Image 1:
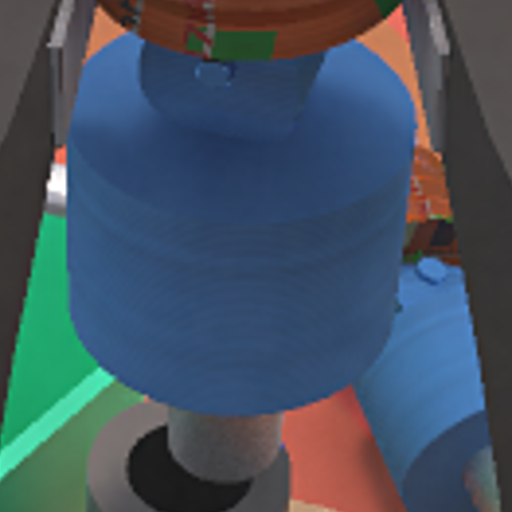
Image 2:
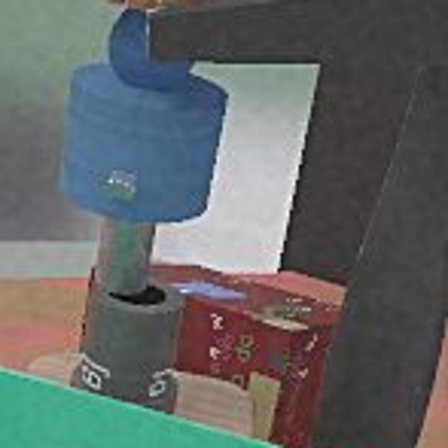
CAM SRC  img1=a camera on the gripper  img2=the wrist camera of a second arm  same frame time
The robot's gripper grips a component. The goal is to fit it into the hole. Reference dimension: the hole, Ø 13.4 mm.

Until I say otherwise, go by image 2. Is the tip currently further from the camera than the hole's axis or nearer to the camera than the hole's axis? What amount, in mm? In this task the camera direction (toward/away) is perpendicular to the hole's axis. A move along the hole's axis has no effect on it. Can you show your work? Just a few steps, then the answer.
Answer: Image 2: tip at [120, 284], hole at [137, 293]
Image 1: tip at [223, 441], hole at [189, 469]
Let g be the gap along the axis, d the offset away from image 2's camera, and s the offset to the right in image 2
s ≈ -4.2 mm
In image 2 it looks 1.5 mm out along the axis: 0.93 g + 0.38 d = 1.5
In image 1 it looks 3.4 mm across the axis (right is positive): 0.99 d - 0.12 s = 3.4
Solving: g = 0.4 mm, d = 2.9 mm
Answer: 2.9 mm further
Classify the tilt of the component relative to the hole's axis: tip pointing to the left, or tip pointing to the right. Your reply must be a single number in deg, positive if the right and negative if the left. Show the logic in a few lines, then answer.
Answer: Tip at [120, 284]
30 mm back along its center line: [139, 154]
If it were straight, that would be at [137, 152]
The difference has a component of 2.5 px to the right
At about 4.65 px/mm, that's 2.5 / 4.65 = 0.5 mm
Its back end leans asin(0.5 / 30) = 1° that way, so its tip points to the left
Answer: -1
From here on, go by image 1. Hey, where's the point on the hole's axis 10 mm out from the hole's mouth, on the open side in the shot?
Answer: [194, 400]
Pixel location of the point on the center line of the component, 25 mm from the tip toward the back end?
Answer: [233, 264]
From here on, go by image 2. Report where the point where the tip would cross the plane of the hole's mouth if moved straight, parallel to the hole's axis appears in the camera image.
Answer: [119, 286]
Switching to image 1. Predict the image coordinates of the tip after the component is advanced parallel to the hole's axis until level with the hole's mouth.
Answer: [223, 444]
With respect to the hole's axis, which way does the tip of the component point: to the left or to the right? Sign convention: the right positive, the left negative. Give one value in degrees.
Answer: 1
